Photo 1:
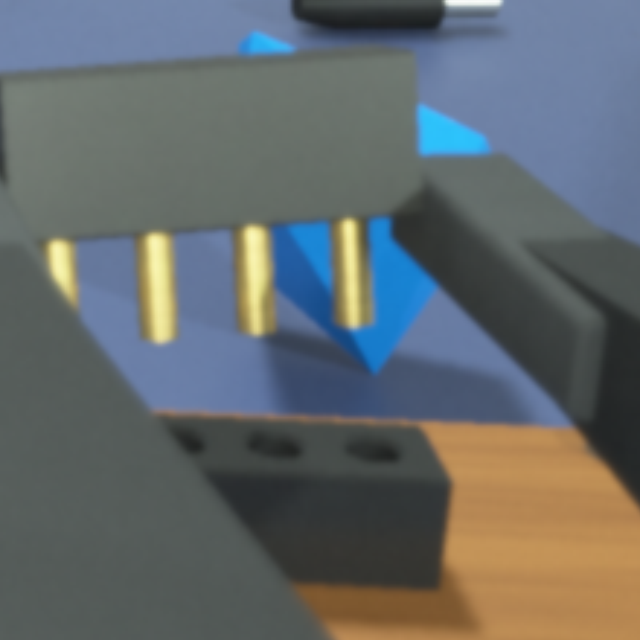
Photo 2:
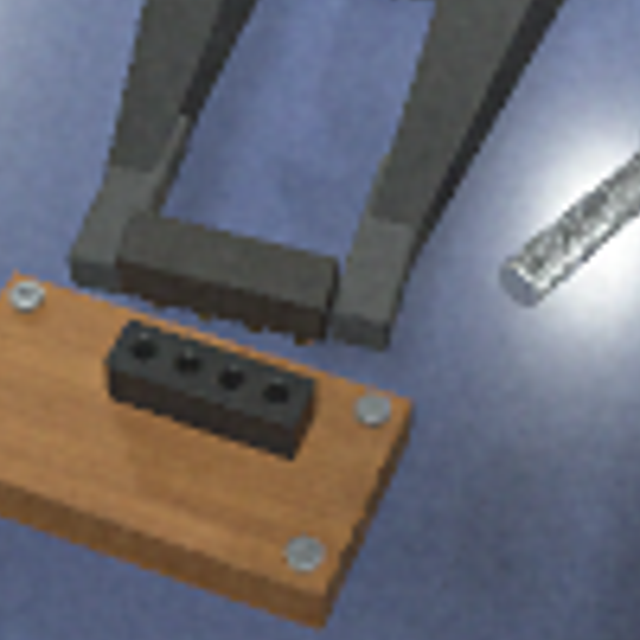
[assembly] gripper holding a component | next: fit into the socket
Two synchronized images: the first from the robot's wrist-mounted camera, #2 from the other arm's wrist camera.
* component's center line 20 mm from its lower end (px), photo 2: x=227, y=264

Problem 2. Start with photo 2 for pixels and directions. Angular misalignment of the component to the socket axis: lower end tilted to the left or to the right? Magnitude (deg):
right, 1 degree
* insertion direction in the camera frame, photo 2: [-0.03, 0.63, 0.78]

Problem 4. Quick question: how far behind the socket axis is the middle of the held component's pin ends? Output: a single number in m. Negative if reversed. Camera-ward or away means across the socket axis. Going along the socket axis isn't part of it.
0.0015
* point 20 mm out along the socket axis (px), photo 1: x=246, y=221
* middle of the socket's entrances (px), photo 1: x=226, y=441
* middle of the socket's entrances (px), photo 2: x=209, y=370

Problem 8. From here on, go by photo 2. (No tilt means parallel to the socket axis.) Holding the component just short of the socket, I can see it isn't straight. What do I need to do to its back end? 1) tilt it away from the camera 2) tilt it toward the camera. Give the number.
1

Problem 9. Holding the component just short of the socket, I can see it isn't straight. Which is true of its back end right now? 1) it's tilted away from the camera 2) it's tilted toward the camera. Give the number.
2
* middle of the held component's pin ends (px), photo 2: x=231, y=319
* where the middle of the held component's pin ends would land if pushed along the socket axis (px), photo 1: x=197, y=456
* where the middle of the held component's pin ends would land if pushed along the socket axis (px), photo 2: x=232, y=361

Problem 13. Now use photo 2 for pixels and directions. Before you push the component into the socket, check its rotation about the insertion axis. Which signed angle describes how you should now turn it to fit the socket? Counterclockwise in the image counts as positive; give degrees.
-7°

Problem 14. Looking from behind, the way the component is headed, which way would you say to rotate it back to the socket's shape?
Clockwise.
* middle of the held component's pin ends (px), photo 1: x=207, y=334

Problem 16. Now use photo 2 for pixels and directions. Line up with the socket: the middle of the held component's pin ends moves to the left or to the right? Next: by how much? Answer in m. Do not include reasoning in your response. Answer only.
left, 0.0039 m

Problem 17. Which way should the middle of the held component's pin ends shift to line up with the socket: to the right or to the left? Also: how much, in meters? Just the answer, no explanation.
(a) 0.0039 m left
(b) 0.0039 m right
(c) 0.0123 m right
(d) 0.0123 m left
a
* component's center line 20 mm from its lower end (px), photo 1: x=194, y=91
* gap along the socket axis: 0.0111 m
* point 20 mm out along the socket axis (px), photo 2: x=205, y=292

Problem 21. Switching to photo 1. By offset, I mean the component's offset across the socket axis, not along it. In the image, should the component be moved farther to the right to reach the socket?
Yes

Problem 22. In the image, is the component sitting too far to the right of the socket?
No

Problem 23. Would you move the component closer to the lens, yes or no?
No
